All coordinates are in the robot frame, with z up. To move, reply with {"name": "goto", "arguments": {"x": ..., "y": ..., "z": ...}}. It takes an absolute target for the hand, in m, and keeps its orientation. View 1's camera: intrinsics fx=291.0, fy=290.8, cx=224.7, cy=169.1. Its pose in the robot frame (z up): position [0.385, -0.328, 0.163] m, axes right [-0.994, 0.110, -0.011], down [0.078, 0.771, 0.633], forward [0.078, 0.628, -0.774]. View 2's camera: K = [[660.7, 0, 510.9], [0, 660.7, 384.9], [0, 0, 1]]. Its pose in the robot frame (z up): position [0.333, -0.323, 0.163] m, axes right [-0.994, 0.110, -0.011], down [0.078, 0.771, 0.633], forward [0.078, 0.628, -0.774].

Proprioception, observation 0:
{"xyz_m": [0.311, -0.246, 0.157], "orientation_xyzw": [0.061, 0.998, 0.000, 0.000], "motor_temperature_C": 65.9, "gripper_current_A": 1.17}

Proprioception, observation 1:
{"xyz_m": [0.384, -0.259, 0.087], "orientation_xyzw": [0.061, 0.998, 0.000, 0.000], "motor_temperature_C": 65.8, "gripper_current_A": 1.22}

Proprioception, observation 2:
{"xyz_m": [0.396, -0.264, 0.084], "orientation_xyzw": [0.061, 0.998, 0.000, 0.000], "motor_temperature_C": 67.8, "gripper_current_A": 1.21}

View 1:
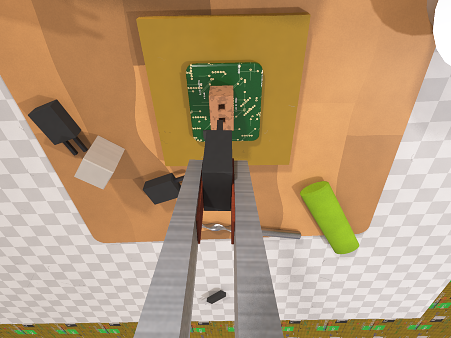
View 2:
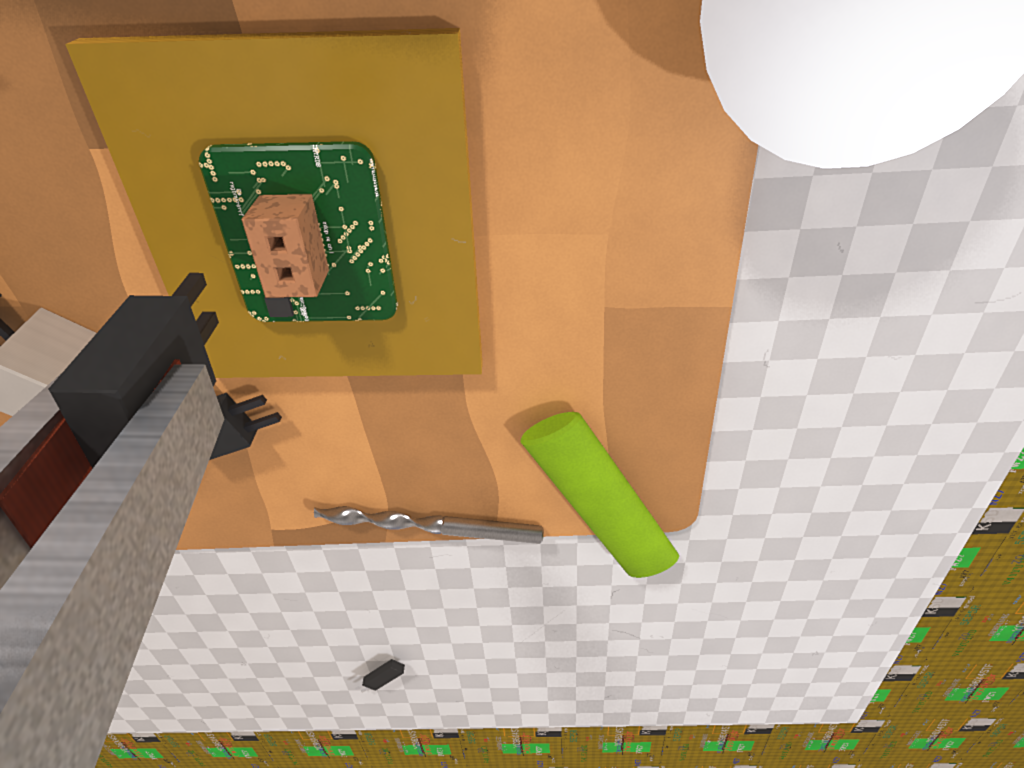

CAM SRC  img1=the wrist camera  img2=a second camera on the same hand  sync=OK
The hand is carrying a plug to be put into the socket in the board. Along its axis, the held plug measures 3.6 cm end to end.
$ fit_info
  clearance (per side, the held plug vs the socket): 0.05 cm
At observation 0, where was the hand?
[0.311, -0.246, 0.157]
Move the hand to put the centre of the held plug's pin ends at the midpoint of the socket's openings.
{"name": "goto", "arguments": {"x": 0.398, "y": -0.251, "z": 0.045}}
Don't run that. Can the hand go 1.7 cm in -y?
{"name": "goto", "arguments": {"x": 0.396, "y": -0.281, "z": 0.084}}
